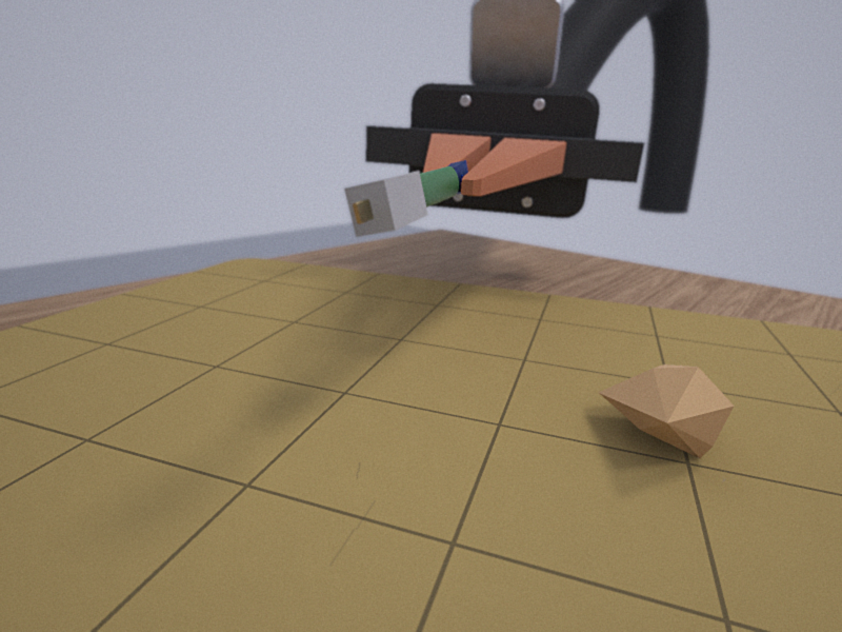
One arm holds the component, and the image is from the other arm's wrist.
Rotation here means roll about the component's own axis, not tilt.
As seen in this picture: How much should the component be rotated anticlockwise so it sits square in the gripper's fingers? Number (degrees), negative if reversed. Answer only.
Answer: -16
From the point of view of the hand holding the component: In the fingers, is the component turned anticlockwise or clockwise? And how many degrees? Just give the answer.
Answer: 16 deg clockwise
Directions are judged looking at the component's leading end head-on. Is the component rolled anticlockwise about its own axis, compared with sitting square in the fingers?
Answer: Yes
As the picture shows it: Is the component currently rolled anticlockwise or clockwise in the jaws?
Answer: Anticlockwise
